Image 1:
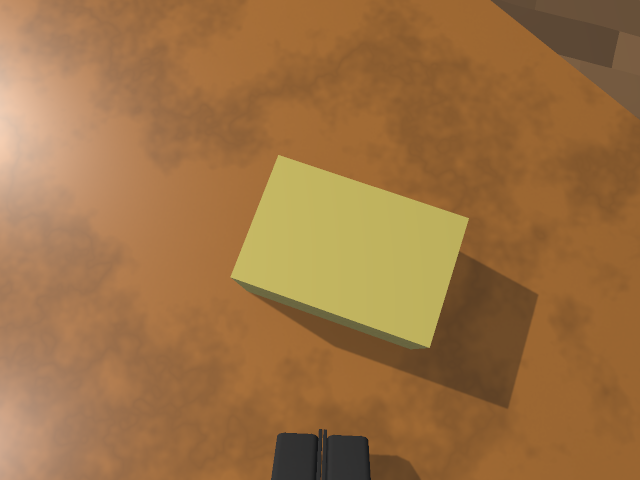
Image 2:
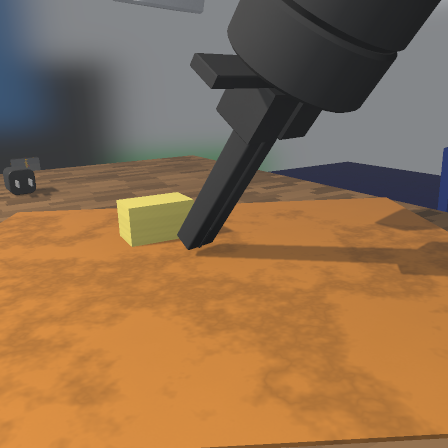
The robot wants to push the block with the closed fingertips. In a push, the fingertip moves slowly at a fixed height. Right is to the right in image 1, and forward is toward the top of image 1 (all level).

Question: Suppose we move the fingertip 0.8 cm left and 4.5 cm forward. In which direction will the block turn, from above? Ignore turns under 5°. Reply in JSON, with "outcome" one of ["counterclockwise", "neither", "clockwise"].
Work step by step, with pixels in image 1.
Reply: The push goes from (322, 449) to (291, 261).
In image 1, it goes mostly up.
The center of mass is at (348, 258). Projected to the push's height, it's at (347, 262).
The push's line passes left of the center of mass.
Pushing up, left of the center of mass, turns it clockwise.
Answer: {"outcome": "clockwise"}
